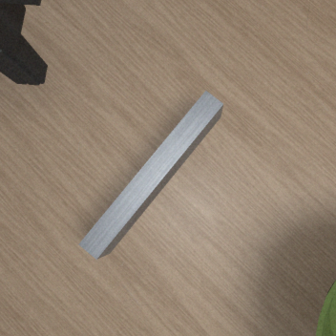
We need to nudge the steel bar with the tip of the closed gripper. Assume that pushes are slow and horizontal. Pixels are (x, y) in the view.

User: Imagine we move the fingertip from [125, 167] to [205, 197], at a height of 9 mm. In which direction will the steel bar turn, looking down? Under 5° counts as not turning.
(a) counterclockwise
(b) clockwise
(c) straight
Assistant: a
